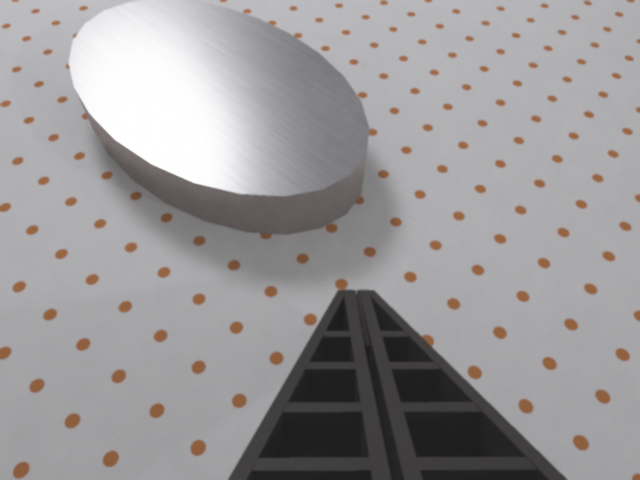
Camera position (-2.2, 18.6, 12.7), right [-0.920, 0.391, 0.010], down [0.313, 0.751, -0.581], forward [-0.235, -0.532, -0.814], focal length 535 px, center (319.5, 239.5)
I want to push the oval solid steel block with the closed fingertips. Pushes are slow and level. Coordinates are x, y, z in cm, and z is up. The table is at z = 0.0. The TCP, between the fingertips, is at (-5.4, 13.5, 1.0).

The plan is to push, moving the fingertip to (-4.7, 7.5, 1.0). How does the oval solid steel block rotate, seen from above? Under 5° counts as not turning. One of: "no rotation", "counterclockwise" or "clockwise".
no rotation

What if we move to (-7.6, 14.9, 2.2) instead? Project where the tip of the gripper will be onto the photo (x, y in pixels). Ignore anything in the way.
(475, 316)
